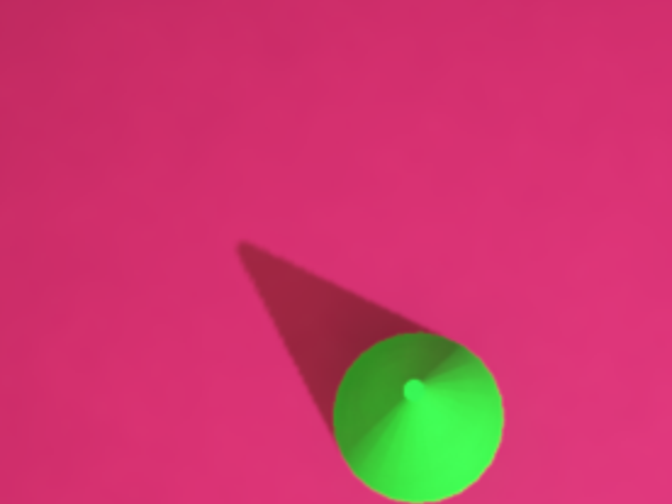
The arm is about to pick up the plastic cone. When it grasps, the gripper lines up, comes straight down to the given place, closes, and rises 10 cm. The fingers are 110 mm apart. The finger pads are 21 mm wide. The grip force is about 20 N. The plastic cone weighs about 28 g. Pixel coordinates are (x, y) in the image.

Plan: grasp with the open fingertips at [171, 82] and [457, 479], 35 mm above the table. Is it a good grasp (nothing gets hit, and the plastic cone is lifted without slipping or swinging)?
Yes
